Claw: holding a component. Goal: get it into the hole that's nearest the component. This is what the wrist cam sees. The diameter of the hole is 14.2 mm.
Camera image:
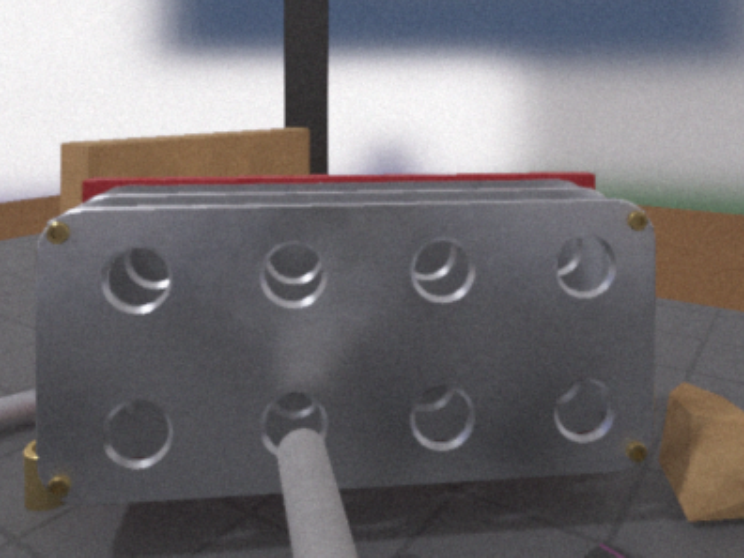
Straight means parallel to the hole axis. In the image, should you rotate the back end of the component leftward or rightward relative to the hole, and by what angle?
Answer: Leftward, 7°
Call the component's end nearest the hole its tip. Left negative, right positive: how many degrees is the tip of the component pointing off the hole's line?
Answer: -7°
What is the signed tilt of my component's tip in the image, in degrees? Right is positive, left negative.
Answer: -7°
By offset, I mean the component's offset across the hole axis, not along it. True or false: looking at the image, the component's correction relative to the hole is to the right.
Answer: False
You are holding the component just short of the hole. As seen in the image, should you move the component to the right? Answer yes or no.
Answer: No
